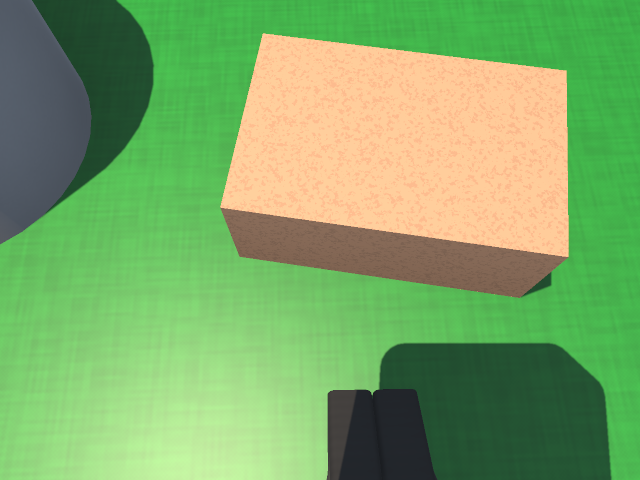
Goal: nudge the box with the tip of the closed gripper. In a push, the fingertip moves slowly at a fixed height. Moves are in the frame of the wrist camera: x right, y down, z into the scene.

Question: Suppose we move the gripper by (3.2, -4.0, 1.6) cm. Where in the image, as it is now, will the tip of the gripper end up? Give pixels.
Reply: (503, 230)

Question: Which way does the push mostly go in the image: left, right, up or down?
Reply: up

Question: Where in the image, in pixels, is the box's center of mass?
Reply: (394, 168)

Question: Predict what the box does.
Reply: It slides, and turns counterclockwise by about 20° (seen from above).
